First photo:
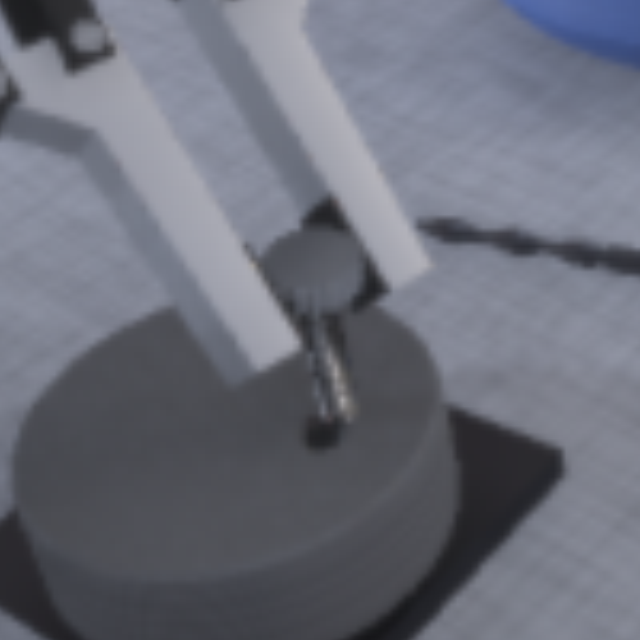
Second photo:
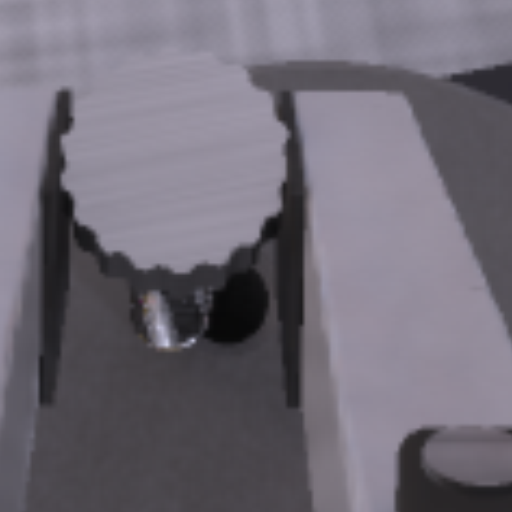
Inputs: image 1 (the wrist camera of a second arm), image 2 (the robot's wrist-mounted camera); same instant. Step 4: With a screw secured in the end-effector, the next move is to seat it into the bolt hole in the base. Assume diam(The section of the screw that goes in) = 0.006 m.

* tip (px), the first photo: [339, 411]
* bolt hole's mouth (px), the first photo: [322, 431]
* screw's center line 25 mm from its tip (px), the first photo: [314, 282]
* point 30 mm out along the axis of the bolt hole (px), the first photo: [282, 267]
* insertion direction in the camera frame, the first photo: [0.15, 0.82, 0.55]
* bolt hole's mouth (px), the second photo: [227, 296]
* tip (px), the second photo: [169, 311]
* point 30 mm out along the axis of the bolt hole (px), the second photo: [241, 169]
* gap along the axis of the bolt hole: 0.3 mm
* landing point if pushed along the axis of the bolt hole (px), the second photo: [169, 312]
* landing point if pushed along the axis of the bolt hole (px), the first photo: [340, 413]

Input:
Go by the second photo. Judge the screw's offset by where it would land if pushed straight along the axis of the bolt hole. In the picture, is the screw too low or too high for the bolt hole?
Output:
It's too low in the picture.

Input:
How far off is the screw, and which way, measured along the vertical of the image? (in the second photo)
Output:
1.2 mm toward the bottom

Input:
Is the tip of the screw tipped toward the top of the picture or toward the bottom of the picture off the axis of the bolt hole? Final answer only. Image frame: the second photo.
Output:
down

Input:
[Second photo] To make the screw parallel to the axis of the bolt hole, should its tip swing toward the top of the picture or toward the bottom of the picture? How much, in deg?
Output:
up, 4 degrees
